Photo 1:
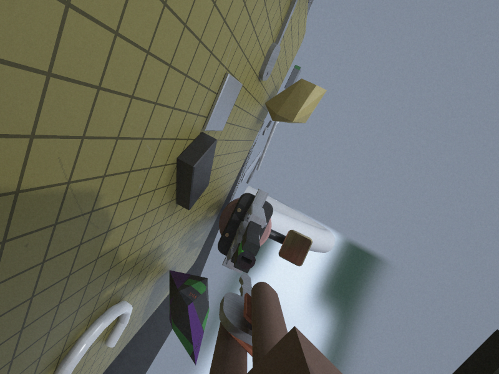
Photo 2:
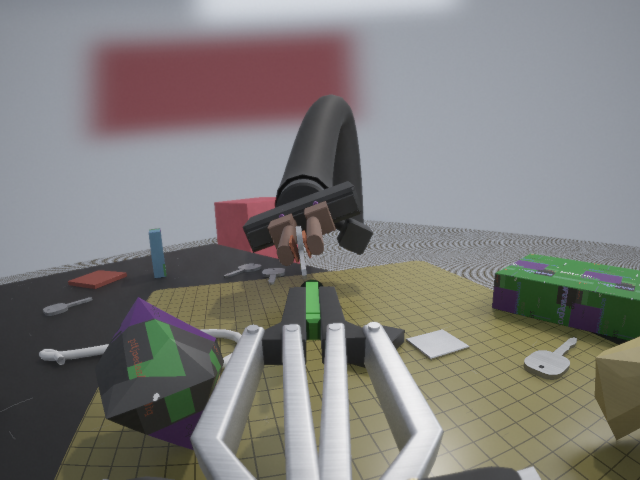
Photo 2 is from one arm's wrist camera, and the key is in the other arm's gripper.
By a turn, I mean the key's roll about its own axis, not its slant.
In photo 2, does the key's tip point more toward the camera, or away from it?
Toward
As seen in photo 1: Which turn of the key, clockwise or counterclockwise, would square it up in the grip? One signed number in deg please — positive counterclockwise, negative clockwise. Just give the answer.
-14
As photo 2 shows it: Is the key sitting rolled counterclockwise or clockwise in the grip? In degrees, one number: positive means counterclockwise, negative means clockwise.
-14
